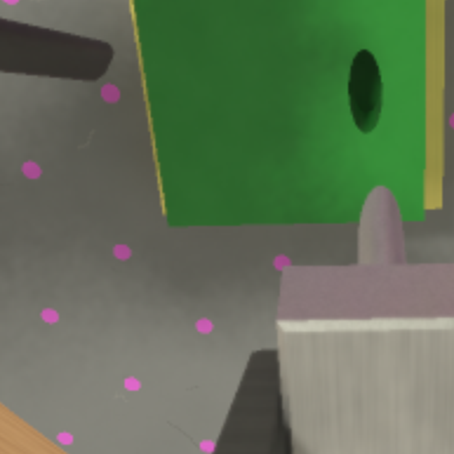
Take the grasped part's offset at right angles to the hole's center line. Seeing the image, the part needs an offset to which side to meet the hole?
The left
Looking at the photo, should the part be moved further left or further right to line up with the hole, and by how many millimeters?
Further left, 3.3 mm
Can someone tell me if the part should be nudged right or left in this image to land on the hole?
It should be nudged left.
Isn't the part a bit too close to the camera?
Yes
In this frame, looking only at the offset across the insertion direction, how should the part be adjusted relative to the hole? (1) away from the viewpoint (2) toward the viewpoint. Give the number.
1
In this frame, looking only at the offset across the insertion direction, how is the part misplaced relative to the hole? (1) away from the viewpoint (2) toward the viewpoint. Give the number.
2
